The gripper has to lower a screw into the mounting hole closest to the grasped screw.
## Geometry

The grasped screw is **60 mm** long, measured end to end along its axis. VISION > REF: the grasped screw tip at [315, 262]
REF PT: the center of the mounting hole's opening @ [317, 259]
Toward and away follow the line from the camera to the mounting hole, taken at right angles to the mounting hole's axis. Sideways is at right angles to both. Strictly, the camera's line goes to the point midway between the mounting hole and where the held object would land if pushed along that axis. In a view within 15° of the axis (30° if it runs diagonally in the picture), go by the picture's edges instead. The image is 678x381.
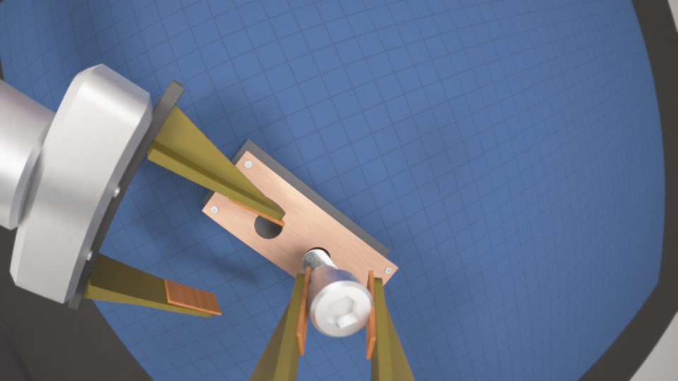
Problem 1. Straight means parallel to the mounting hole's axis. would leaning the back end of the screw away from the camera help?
yes
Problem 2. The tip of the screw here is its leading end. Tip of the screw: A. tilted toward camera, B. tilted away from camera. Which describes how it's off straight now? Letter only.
B
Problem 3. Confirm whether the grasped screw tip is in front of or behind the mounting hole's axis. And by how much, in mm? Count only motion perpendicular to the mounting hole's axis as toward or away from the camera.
in front, 7.5 mm
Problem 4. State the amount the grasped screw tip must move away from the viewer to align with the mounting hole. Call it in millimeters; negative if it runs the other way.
7.5
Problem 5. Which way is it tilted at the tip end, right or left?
left
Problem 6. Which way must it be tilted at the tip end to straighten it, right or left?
right
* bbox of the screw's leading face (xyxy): [302, 249, 328, 274]
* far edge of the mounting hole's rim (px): [322, 271]
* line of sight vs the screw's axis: 21.4°
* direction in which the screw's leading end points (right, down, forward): [-0.24, -0.10, 0.96]
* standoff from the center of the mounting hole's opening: 20.1 mm
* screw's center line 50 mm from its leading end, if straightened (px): [335, 306]
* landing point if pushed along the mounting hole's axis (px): [310, 250]
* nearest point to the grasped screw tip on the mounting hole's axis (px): [322, 272]
